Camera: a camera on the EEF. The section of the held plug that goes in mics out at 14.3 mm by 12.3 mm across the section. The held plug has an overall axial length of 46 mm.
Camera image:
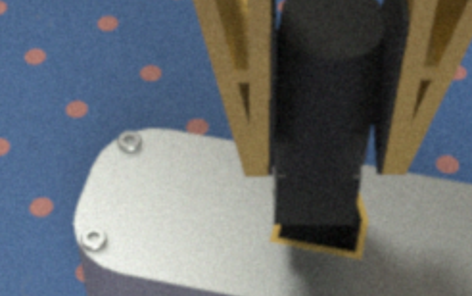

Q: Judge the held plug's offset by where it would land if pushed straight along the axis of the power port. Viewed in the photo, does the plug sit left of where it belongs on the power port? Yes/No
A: Yes
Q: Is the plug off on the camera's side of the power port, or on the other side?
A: the camera's side
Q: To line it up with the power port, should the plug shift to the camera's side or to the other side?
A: the other side
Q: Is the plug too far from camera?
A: No
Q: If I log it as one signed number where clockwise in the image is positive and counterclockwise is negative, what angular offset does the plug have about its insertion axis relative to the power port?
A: -13°
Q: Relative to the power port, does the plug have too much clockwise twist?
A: No.
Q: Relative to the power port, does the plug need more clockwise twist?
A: Yes.
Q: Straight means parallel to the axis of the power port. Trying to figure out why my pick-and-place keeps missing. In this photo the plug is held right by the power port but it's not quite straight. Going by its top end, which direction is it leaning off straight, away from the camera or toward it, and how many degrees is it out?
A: Toward the camera, 2°
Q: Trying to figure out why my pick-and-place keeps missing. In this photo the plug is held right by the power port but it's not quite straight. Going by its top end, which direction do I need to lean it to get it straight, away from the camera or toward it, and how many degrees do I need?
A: Away from the camera, 2°
